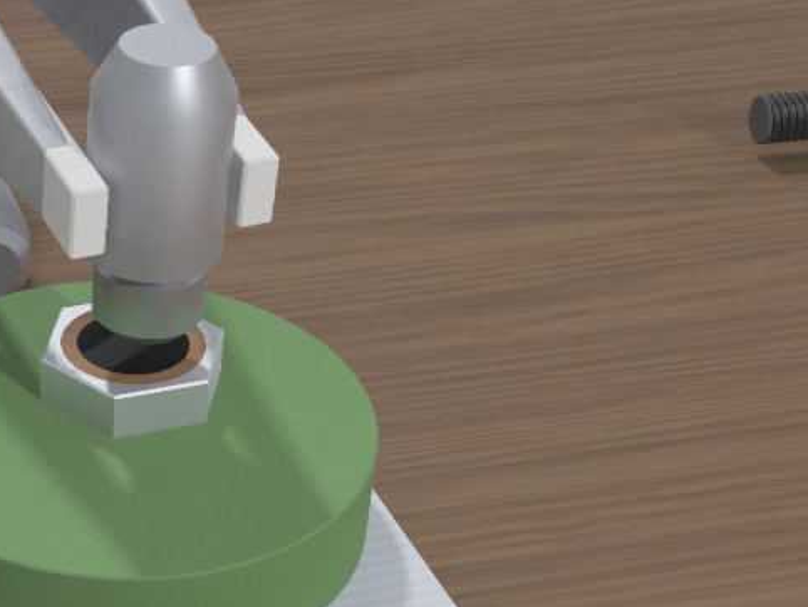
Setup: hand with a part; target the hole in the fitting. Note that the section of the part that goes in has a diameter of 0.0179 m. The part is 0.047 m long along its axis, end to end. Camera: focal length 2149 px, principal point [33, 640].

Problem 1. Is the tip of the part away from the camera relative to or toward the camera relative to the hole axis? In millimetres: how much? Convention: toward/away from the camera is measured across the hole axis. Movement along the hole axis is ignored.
4.2 mm toward
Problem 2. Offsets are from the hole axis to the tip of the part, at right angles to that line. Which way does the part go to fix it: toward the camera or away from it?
Away from the camera, 4.2 mm.
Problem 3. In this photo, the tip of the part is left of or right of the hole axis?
Right
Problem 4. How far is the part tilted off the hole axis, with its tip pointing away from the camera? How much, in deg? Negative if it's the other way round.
0
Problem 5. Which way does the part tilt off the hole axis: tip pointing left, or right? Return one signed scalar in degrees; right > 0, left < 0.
-1
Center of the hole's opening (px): [133, 343]
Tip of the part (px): [145, 322]
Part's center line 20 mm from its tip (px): [154, 211]
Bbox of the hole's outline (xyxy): [76, 312, 189, 374]
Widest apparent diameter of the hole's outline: 113 px
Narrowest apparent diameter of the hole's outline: 62 px
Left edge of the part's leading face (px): [107, 320]
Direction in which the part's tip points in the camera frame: [-0.03, 0.76, 0.65]
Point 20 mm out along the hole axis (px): [138, 235]
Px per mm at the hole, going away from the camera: 3.4
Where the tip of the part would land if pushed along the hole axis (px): [144, 357]
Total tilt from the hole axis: 1 degree
